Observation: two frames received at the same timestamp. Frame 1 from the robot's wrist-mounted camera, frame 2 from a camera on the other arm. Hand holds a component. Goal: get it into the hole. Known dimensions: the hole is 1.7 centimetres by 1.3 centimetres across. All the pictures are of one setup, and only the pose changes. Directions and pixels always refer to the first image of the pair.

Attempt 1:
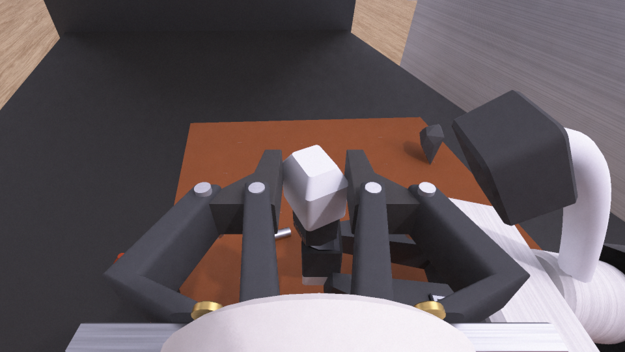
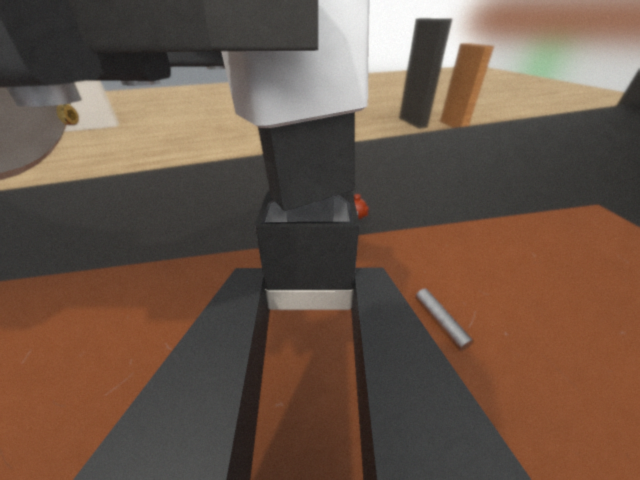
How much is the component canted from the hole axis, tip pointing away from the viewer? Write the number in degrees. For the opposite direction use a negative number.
4
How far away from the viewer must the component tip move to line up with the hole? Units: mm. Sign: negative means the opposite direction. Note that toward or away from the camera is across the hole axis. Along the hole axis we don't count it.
0.3
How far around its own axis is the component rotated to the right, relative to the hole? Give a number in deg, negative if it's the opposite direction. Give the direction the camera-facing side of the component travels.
28
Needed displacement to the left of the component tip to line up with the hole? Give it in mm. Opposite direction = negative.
-3.6
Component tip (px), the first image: (313, 229)
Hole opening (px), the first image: (321, 233)
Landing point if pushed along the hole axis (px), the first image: (313, 233)
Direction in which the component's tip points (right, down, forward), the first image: [0.00, 0.72, 0.70]

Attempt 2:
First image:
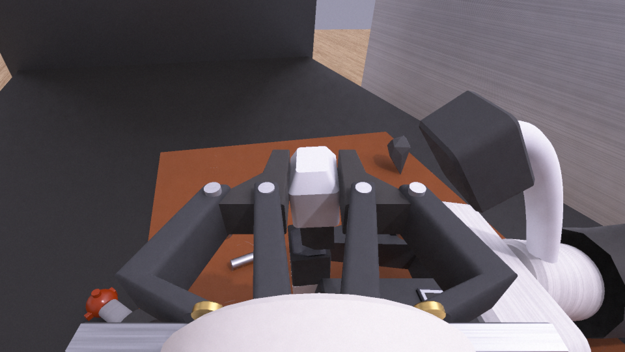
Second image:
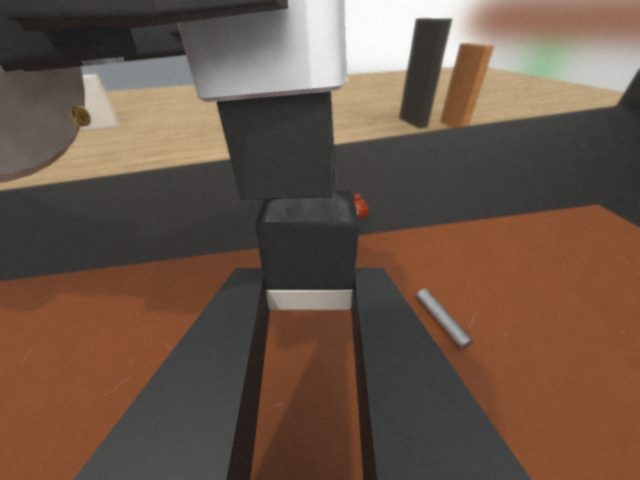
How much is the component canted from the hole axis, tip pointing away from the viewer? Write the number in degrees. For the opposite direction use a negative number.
5
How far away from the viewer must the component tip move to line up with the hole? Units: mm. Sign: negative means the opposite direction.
2.2
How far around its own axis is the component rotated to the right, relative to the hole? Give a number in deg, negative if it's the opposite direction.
-7
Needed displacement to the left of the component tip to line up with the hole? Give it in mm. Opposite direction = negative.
4.1
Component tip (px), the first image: (317, 233)
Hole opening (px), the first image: (308, 240)
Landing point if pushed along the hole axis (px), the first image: (317, 243)
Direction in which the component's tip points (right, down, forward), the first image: [0.06, 0.76, 0.65]

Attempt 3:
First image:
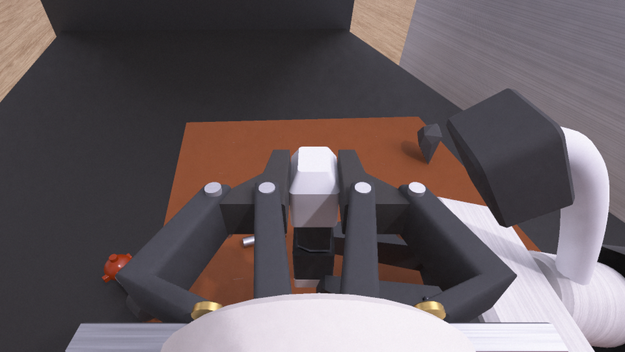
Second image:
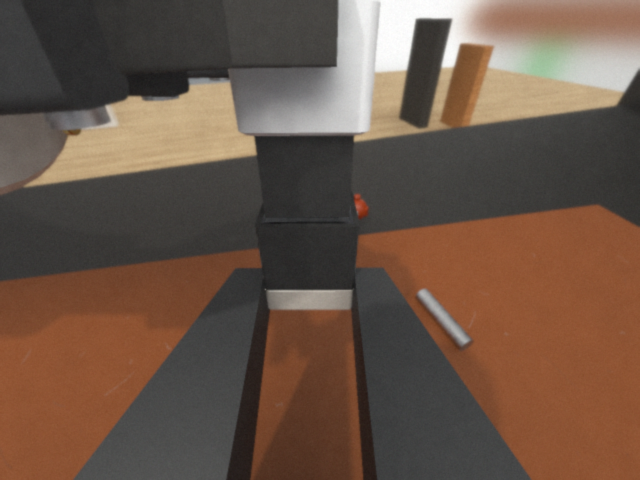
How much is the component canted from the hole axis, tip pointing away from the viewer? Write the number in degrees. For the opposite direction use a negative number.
0
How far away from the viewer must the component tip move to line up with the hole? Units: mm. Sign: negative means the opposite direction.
0.0
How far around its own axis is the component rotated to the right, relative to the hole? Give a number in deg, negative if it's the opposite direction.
0
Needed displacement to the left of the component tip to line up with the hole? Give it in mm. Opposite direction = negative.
0.0
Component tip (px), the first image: (313, 233)
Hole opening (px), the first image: (313, 234)
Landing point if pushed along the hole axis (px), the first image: (313, 234)
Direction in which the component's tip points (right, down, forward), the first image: [0.00, 0.76, 0.65]
